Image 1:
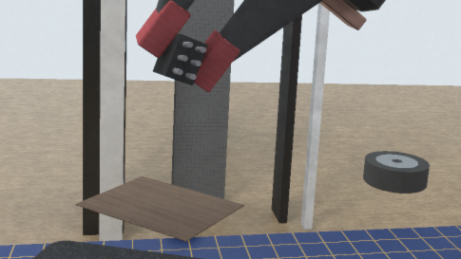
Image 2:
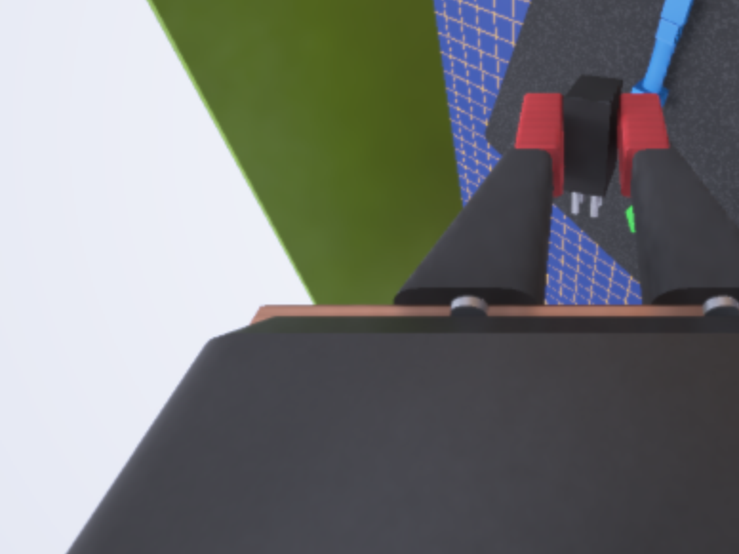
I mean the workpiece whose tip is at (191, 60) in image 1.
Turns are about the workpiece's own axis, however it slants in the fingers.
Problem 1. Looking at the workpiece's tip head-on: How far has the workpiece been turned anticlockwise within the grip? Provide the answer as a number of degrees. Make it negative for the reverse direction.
14
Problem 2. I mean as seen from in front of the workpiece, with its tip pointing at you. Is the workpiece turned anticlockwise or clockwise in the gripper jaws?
anticlockwise
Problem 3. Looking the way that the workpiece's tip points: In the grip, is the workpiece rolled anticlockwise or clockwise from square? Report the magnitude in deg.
14° clockwise
